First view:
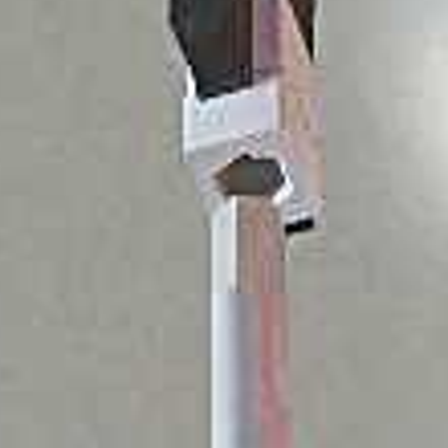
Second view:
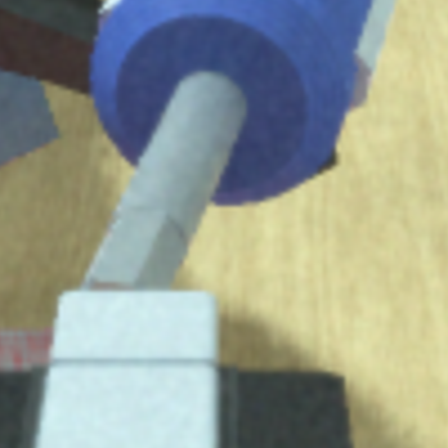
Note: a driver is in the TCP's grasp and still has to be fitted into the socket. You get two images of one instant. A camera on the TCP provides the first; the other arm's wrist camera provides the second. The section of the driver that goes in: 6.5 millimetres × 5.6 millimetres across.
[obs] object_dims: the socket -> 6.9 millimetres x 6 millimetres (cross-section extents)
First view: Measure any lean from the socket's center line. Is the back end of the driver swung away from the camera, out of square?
Yes
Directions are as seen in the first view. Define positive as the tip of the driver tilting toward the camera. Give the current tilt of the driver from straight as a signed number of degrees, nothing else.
12
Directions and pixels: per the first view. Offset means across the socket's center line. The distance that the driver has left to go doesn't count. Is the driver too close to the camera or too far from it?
Too close
